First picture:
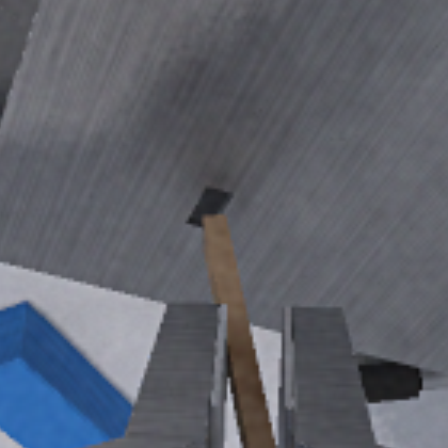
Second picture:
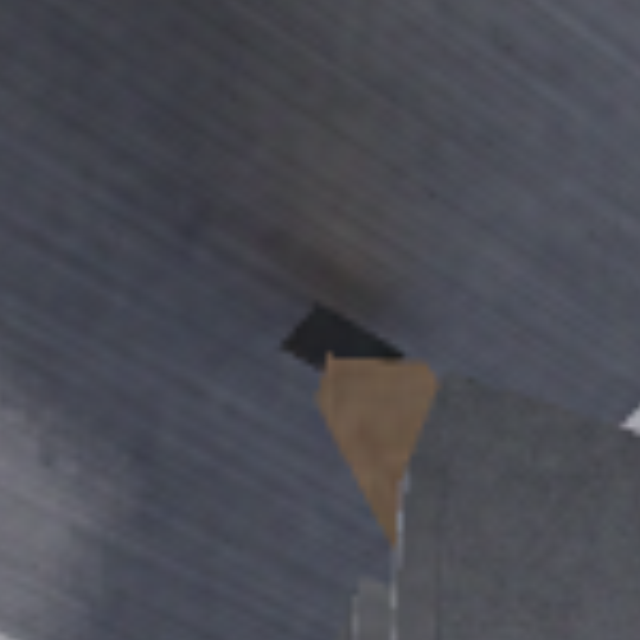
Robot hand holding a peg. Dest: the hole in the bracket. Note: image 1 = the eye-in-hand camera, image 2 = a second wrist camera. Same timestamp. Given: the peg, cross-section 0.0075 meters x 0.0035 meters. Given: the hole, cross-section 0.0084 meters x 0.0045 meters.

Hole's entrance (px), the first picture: (209, 208)
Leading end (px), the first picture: (214, 232)
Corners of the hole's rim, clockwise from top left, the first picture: (206, 185), (233, 194), (211, 230), (185, 223)
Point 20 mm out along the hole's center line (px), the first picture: (215, 305)
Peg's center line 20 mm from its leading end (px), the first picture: (235, 336)
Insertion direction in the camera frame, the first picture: [-0.10, -0.78, 0.62]
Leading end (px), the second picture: (370, 382)
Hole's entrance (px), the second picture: (342, 350)
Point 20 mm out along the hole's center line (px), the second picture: (415, 551)
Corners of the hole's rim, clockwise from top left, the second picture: (318, 302), (405, 353), (366, 397), (278, 347)
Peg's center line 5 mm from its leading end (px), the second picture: (394, 423)
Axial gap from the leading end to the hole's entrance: 4.2 mm
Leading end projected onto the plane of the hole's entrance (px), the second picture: (357, 345)
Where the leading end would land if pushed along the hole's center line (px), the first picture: (212, 213)
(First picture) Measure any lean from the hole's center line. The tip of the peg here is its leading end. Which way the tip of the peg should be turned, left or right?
It should be turned to the right.
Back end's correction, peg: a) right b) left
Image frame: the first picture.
b
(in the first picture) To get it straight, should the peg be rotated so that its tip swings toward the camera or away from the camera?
Away from the camera
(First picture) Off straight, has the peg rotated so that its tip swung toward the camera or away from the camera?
Toward the camera
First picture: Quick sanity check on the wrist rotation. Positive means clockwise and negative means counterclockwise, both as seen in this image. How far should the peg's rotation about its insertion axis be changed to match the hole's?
24°
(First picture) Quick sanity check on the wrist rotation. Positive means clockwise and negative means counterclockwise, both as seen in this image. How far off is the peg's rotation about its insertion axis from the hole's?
-24°
